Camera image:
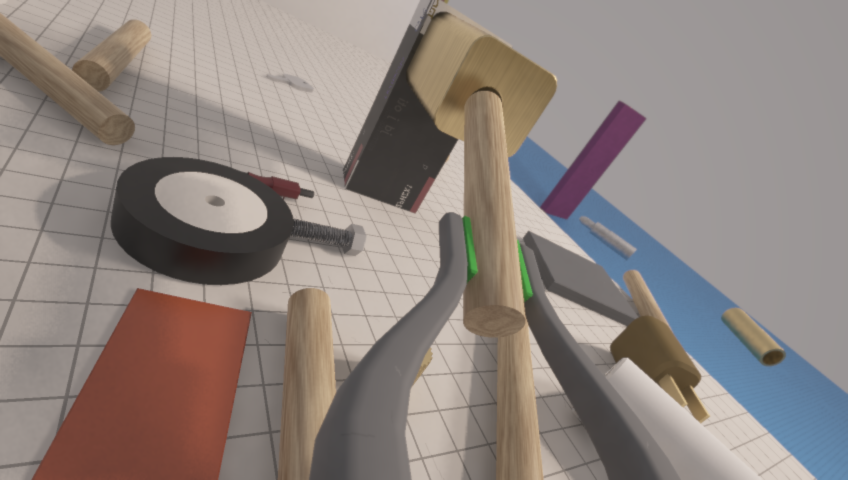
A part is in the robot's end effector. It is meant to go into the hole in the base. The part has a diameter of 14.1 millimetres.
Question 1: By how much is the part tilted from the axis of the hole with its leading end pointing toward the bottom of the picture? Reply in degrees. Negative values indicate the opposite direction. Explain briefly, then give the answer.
Leading end at (483, 108)
50 mm back along its center line: (487, 197)
If it were straight, that would be at (542, 166)
The difference has a component of 31.1 px toward the bottom of the picture
At about 3.11 px/mm, that's 31.1 / 3.11 = 10.0 mm
Its rear end leans asin(10.0 / 50) = 12° that way, so its leading end points toward the top of the picture
Answer: -12
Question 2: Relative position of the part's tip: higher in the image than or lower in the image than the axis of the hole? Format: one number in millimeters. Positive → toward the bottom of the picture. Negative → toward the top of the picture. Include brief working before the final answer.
Leading end at (483, 108), hole at (484, 106)
Gap along the axis ≈ 7.9 mm
Pushed straight in, it lands at (476, 101)
Its miss has a component of 5.5 px toward the top of the picture
Scale that way ≈ 2.54 px/mm
Offset = 5.5 / 2.54 = 2.2 mm
Answer: -2.2
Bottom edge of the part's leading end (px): (481, 124)
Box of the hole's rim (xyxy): [467, 87, 502, 124]
